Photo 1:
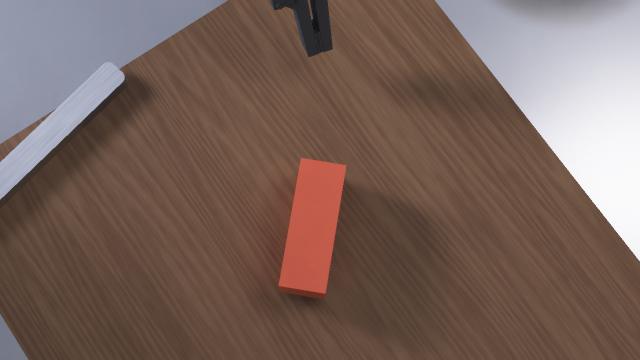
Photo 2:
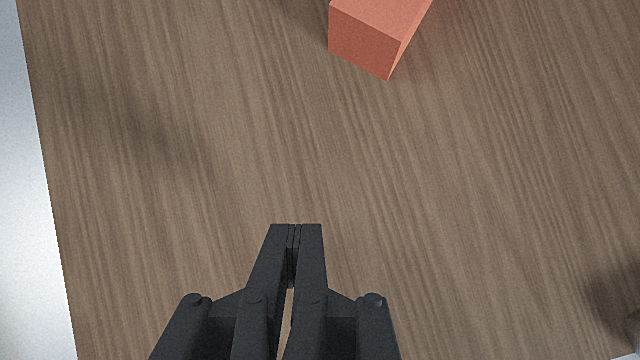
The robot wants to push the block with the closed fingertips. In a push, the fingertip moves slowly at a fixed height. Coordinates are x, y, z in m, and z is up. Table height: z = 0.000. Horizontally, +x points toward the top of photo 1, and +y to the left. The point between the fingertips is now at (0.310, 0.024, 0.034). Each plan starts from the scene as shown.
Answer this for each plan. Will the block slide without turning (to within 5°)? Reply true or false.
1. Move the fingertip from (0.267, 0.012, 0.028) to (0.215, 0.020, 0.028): true
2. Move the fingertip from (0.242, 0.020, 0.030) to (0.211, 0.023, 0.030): true
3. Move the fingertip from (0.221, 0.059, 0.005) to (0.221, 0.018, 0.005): false
